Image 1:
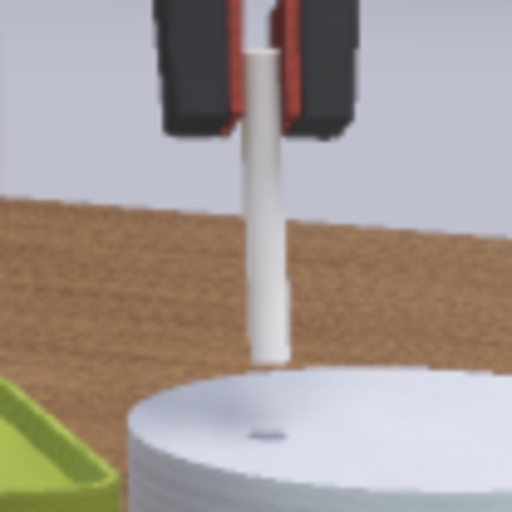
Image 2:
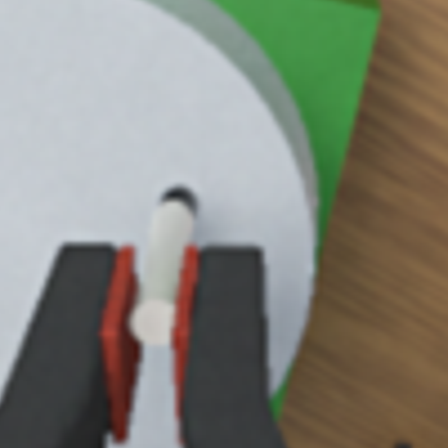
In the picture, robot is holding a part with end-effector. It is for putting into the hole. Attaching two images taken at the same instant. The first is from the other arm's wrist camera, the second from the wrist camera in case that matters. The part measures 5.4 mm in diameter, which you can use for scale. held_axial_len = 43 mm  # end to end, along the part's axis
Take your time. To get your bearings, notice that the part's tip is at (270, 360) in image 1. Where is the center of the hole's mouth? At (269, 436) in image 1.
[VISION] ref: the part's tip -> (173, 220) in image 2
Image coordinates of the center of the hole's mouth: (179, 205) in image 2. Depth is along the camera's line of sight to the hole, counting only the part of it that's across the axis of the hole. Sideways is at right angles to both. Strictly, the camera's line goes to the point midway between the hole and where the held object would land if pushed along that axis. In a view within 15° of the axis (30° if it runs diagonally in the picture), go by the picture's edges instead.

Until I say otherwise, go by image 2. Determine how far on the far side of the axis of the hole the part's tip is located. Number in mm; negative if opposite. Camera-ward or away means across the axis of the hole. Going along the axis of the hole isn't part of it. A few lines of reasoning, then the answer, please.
Image 2: tip at (173, 220), hole at (179, 205)
Image 1: tip at (270, 360), hole at (269, 436)
Let g be the gap along the axis, d the offset away from image 2's camera, and s the offset to the right in image 2
s ≈ -0.1 mm
In image 2 it looks 2.3 mm out along the axis: 0.28 g + 0.96 d = 2.3
In image 1 it looks 10.6 mm out along the axis: 0.97 g + 0.22 d + 0.05 s = 10.6
Solving: g = 11.1 mm, d = -0.8 mm
=> -0.8
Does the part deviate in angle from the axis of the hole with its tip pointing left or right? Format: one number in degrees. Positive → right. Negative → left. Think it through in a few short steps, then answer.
Tip at (173, 220)
30 mm back along its center line: (162, 288)
If it were straight, that would be at (147, 287)
The difference has a component of 13.8 px right
At about 8.38 px/mm, that's 13.8 / 8.38 = 1.6 mm
Its rear end leans asin(1.6 / 30) = 3° that way, so its tip points left
=> -3
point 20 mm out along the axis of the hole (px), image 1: (272, 296)
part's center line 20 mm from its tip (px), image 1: (264, 218)
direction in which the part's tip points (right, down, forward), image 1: [0.02, 0.96, 0.28]
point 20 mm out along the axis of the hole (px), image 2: (164, 244)
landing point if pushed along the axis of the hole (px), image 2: (180, 200)
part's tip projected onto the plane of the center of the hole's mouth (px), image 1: (268, 437)
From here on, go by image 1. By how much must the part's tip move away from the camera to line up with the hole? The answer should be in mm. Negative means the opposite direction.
0.8
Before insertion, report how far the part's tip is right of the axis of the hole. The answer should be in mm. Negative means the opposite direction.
-0.1
